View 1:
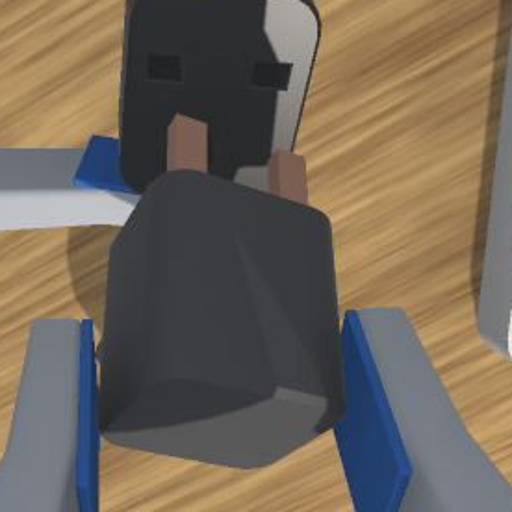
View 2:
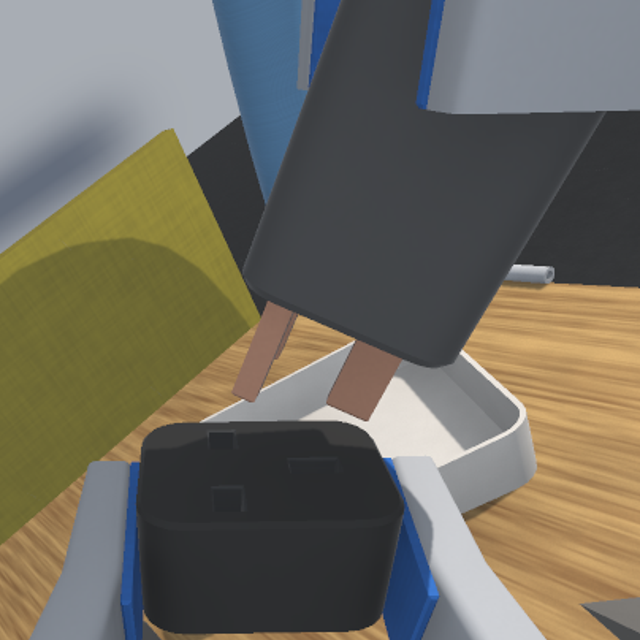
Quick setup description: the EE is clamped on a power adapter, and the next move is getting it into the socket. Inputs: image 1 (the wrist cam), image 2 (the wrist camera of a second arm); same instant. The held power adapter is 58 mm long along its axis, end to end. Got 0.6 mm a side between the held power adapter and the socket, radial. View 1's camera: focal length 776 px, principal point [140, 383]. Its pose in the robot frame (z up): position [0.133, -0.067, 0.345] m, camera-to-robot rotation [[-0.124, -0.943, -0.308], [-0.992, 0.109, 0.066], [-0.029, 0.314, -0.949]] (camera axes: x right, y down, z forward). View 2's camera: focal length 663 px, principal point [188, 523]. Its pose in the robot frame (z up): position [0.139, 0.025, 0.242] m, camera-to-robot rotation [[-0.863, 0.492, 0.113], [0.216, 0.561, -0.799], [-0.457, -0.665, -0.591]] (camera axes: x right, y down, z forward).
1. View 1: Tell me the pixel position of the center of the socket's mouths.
[211, 115]
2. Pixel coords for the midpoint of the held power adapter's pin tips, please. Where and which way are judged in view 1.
[215, 171]
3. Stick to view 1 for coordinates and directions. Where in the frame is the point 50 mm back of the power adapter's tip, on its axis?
[216, 387]
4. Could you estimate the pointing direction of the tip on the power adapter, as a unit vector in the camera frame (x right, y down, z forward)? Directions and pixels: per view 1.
[0.04, -0.89, 0.44]
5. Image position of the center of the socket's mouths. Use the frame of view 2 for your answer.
[275, 465]
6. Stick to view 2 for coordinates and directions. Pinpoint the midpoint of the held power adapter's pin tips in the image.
[307, 392]
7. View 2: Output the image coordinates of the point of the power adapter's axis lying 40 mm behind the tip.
[424, 148]
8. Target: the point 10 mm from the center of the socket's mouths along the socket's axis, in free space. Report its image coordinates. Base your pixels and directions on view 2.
[278, 418]
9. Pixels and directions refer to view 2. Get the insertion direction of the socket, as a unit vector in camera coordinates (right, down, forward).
[0.01, 0.82, 0.58]
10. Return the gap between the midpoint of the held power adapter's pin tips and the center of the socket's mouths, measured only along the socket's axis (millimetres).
14.8 mm
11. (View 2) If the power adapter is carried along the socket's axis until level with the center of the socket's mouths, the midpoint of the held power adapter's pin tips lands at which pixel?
[300, 465]
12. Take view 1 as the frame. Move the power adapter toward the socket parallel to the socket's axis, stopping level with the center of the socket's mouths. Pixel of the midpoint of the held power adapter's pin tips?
[209, 136]
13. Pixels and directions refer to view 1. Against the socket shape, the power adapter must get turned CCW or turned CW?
CCW
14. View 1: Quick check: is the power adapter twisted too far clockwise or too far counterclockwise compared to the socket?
clockwise
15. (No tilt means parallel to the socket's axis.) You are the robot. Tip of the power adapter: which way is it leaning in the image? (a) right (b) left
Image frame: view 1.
a
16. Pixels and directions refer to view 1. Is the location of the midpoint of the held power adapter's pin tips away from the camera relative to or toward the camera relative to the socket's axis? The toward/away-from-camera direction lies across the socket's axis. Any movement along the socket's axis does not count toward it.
Away
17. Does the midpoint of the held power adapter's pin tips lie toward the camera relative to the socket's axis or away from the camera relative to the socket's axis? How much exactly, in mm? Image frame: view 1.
Away, 4.6 mm
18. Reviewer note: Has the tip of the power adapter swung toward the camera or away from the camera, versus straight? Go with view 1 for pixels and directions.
The tip has swung 17° toward the camera.
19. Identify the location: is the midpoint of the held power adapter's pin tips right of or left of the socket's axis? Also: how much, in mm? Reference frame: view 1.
Left, 1.4 mm
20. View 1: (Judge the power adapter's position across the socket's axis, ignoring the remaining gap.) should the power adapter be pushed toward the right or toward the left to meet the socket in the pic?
toward the right
